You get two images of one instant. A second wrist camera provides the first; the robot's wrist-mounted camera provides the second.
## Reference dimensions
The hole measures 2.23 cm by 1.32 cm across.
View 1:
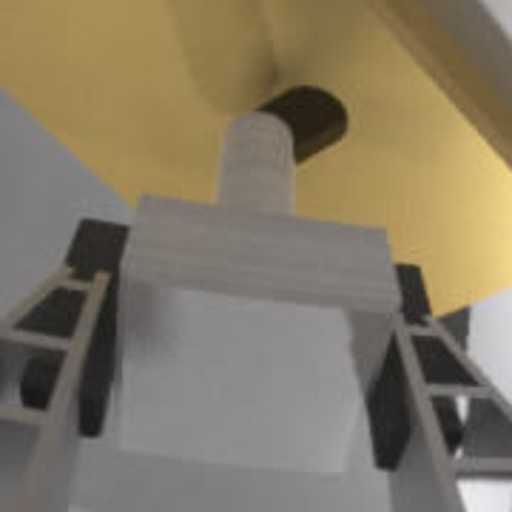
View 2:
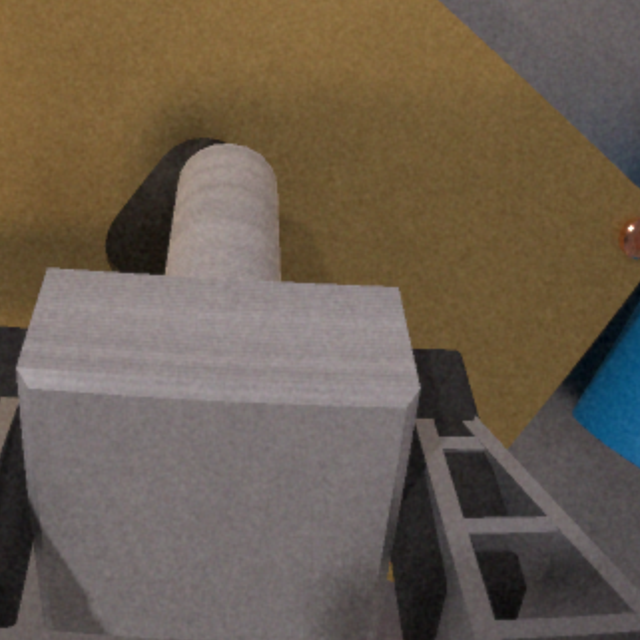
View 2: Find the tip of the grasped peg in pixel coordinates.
[225, 223]

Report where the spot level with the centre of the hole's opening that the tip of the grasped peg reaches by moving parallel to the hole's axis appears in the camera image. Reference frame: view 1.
[268, 131]

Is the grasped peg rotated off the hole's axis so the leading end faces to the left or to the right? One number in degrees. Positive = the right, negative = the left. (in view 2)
12.1

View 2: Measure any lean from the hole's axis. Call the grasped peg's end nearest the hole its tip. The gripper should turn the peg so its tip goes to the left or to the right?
So the tip goes to the left.

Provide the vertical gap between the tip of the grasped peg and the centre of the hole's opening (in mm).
10 mm

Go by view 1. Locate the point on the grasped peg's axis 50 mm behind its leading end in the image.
[243, 388]

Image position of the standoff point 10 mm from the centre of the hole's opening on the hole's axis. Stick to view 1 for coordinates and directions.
[277, 166]

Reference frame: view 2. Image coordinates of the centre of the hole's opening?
[179, 218]

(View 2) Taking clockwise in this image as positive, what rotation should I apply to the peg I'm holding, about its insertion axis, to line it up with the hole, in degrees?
+37.6°

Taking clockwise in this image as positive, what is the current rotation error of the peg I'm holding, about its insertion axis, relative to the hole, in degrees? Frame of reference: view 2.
-37.6°

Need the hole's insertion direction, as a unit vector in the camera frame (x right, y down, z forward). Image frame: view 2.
[-0.29, -0.16, 0.94]

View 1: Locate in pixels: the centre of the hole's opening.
[291, 129]

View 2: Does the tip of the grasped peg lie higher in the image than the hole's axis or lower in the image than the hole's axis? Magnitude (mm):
higher, 2 mm

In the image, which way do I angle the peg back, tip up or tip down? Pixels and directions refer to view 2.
Tip down

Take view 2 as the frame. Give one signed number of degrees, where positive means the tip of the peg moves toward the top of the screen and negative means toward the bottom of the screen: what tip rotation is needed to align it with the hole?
-13.5

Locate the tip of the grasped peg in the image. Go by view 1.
[253, 168]

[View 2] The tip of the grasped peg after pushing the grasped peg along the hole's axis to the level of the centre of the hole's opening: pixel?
[211, 203]
